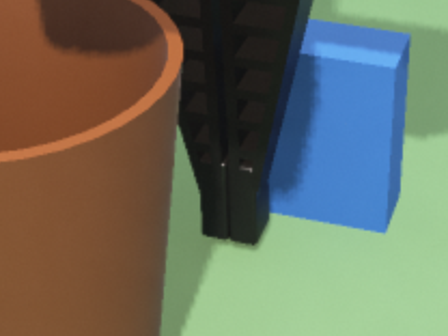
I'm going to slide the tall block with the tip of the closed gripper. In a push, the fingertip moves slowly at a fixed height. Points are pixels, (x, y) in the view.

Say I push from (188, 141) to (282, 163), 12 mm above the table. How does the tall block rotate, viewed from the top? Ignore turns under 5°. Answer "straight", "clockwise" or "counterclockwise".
straight
